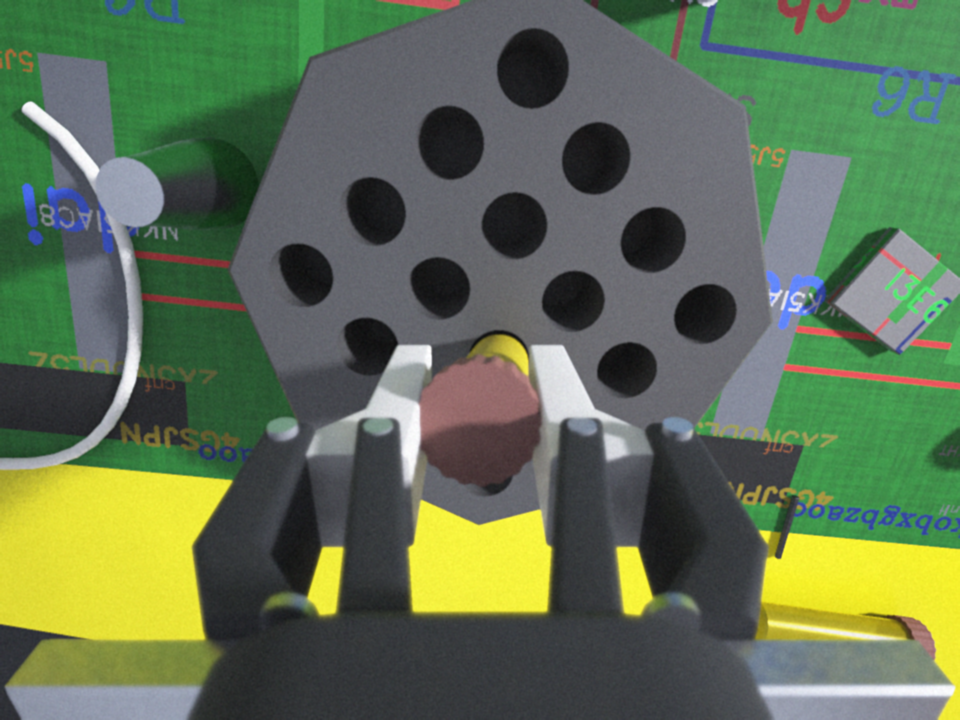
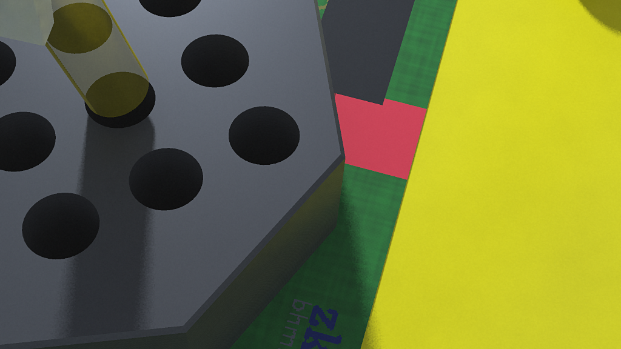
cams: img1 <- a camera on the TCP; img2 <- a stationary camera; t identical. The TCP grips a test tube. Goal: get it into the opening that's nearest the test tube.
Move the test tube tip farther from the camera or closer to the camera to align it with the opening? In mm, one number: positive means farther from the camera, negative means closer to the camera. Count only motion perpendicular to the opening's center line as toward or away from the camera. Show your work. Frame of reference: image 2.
Image 2: tip at [118, 91], opening at [120, 99]
Image 1: tip at [499, 363], opening at [498, 359]
Let g be the gap along the axis, d the offset away from image 2's camera, and s the offset to the right in image 2
s ≈ 0.0 mm
In image 2 it looks 2.4 mm out along the axis: 0.61 g + 0.8 d = 2.4
In image 1 it looks -0.1 mm across the axis (right is positive): 0.95 d + 0.3 s = -0.1
Solving: g = 4.1 mm, d = -0.1 mm
Answer: 0.1

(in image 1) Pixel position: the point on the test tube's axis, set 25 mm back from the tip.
[494, 375]

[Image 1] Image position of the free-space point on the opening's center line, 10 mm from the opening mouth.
[500, 370]

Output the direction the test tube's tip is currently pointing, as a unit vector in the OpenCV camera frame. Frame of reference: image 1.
[0.08, -0.13, 0.99]

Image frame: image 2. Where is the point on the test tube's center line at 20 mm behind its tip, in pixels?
[91, 49]

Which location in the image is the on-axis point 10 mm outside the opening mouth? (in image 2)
[115, 77]

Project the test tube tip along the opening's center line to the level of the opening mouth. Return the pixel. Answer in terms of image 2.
[120, 99]

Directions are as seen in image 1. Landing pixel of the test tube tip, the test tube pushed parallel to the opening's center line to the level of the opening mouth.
[498, 359]
